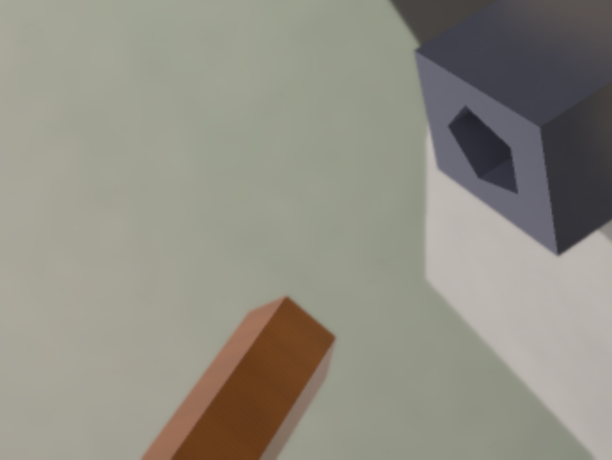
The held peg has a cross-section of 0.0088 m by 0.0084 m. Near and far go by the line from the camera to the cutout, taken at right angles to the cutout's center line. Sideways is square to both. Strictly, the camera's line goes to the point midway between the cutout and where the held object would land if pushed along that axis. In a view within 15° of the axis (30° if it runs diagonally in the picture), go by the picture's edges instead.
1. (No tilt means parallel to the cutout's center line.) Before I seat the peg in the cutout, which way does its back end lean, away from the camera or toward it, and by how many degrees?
Toward the camera, by 28 degrees.

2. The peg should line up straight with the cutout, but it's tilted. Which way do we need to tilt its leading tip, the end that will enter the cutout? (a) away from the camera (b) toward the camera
b

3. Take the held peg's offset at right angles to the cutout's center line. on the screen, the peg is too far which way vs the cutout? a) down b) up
a

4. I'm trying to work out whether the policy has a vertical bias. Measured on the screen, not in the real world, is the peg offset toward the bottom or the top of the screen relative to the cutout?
Bottom

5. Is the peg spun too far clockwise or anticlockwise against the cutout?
clockwise

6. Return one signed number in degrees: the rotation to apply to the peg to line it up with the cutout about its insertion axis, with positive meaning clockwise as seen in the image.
-15

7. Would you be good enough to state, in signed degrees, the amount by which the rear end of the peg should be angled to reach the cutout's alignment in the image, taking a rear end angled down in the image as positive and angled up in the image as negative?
-16°

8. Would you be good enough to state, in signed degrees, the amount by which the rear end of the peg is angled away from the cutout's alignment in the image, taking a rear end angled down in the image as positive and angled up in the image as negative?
+16°

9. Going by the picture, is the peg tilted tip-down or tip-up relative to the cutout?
tip-up
